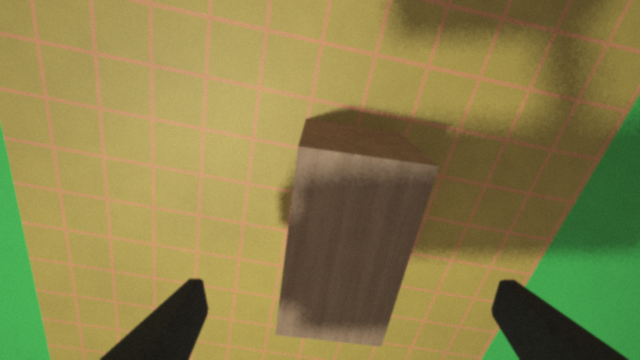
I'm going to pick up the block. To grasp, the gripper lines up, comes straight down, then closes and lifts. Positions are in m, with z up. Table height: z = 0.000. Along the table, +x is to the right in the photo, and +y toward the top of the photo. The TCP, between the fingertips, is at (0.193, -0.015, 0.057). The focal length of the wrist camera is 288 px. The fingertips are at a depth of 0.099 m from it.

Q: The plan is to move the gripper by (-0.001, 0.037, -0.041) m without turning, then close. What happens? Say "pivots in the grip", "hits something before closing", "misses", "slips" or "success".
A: success

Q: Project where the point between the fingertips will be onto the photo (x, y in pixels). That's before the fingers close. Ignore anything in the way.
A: (341, 155)
